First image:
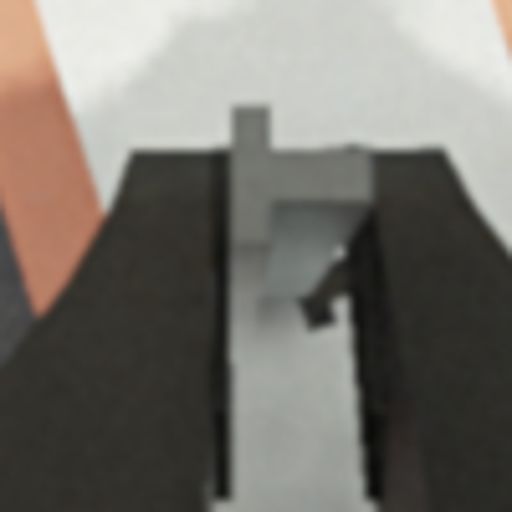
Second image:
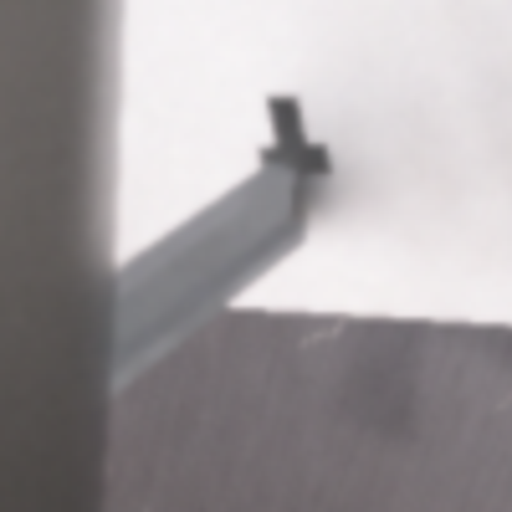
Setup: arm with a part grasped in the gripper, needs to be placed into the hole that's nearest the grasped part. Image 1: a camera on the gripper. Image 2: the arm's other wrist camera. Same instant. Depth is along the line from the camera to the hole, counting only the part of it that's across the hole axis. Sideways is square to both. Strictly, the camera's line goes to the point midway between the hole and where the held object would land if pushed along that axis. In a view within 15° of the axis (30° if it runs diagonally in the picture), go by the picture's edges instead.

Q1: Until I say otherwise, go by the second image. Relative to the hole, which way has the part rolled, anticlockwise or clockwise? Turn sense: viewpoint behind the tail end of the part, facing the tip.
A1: Clockwise
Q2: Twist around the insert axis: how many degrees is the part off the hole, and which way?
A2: 18°, clockwise
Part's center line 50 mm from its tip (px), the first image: [284, 232]
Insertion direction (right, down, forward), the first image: [0.01, 0.10, 0.99]
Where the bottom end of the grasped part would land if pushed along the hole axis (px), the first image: [268, 282]
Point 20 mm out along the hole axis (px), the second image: [179, 209]
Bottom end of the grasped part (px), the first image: [268, 281]
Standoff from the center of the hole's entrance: 1.4 mm
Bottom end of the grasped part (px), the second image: [279, 198]
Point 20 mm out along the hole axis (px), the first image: [348, 263]
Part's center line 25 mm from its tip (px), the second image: [138, 301]
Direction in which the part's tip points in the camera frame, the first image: [0.01, 0.10, 0.99]
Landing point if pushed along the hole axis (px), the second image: [286, 193]
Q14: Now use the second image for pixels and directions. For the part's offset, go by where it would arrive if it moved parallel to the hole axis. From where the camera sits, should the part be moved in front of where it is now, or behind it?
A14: in front
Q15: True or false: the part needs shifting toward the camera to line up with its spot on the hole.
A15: True
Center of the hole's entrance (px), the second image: [289, 134]
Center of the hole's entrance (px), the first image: [335, 279]
